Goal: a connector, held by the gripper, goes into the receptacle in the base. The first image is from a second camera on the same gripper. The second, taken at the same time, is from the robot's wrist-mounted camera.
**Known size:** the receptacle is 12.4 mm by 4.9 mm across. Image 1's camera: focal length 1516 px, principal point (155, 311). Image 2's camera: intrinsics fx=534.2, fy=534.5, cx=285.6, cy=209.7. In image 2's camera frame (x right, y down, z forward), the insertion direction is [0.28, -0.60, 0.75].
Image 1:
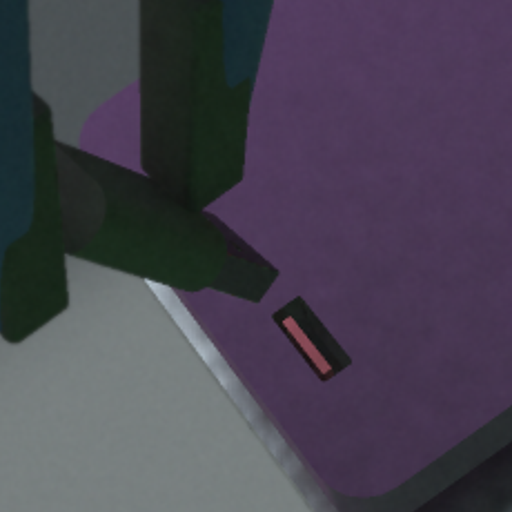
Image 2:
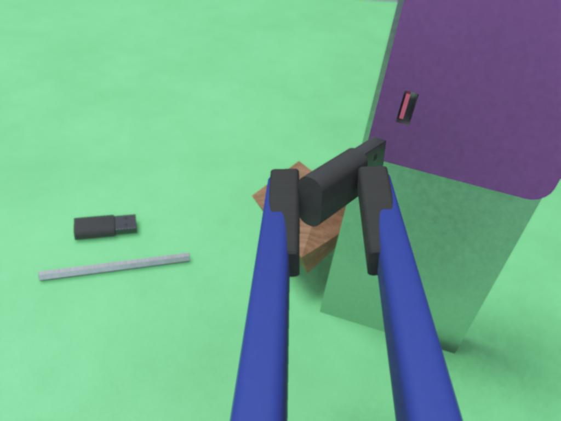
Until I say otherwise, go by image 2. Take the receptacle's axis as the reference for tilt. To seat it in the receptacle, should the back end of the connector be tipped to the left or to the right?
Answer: right

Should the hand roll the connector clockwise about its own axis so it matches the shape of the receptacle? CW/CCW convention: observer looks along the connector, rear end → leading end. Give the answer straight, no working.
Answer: yes

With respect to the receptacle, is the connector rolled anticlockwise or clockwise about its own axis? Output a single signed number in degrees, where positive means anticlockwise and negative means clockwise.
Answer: 9

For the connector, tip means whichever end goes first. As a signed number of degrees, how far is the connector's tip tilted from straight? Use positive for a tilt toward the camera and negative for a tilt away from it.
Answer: -3°

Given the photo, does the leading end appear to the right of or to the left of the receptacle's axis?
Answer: left

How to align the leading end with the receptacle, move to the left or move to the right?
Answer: right
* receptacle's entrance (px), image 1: (311, 338)
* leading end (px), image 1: (236, 258)
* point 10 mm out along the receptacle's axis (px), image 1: (299, 309)
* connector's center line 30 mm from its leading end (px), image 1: (75, 201)
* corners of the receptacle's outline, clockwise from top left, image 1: (270, 315), (299, 294), (353, 362), (323, 383)
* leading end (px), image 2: (377, 156)
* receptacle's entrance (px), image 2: (407, 108)
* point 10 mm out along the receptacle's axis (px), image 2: (403, 122)
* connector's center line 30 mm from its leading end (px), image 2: (318, 196)
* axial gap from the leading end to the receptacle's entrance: 32.8 mm
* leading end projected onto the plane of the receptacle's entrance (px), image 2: (392, 106)
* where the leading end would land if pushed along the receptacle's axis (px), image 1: (283, 362)

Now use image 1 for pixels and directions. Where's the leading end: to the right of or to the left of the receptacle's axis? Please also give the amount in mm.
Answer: left, 4.7 mm
